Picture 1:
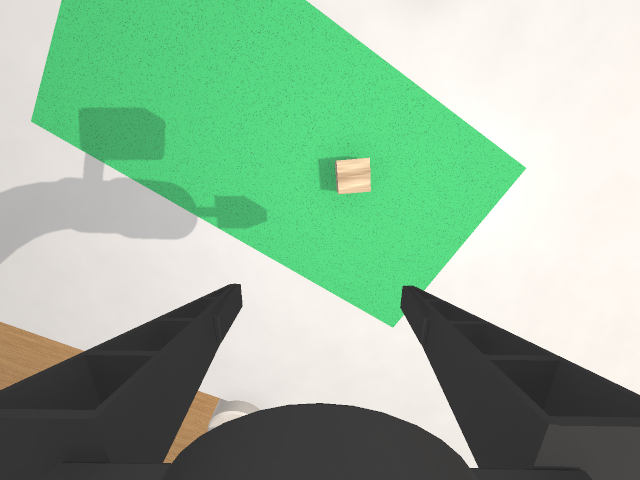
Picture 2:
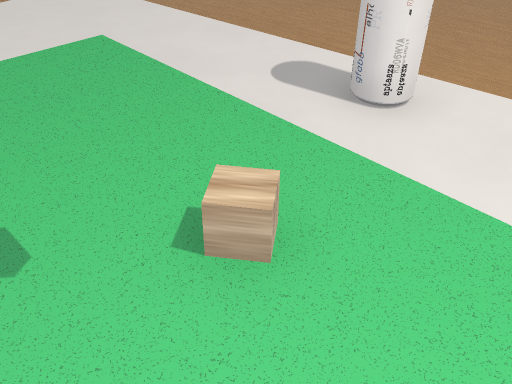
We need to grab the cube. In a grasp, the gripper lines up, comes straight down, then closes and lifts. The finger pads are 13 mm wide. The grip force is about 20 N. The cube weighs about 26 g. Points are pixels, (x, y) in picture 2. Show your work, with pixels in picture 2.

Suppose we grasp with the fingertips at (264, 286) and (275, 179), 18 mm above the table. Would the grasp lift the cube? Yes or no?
Way in: clear.
The fingers overlap it by 17 mm from their tips.
Width at the pads: 35 mm
Once gripped, the pads press on it about 5° from head-on.
Weight: about 26 g
Center of mass: (242, 212), 15 mm horizontally from the middle of where it's gripped
The pads can hold that.
Answer: Yes
